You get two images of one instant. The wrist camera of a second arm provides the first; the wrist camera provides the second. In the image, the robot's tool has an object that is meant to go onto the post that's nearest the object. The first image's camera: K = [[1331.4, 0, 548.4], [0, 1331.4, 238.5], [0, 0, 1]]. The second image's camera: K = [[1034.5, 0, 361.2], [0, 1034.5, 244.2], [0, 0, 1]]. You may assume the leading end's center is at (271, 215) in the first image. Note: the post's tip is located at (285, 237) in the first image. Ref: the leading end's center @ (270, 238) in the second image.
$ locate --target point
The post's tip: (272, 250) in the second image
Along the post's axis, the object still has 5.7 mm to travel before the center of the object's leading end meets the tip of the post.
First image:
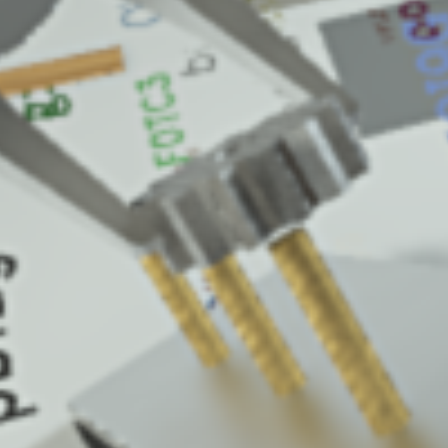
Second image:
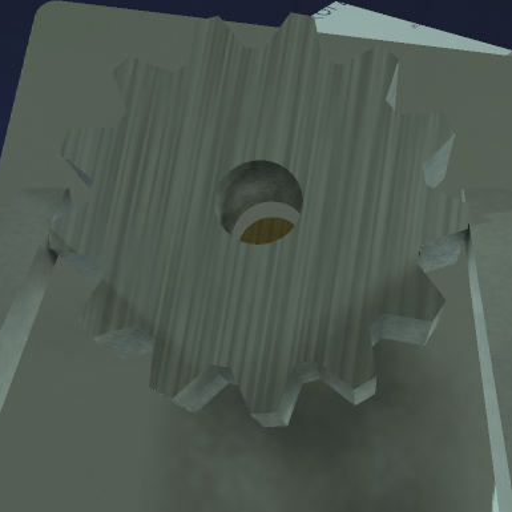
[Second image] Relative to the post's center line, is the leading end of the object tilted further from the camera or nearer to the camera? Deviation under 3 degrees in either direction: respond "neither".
neither
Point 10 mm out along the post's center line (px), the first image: (262, 197)
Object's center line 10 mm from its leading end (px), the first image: (248, 174)
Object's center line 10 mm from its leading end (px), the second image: (263, 217)
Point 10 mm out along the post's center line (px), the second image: (265, 229)
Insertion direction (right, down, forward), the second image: [0.00, 0.27, 0.96]
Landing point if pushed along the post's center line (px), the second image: (274, 250)
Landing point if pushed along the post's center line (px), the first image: (284, 238)
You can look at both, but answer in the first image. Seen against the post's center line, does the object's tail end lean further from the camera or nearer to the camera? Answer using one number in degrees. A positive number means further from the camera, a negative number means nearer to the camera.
0.4
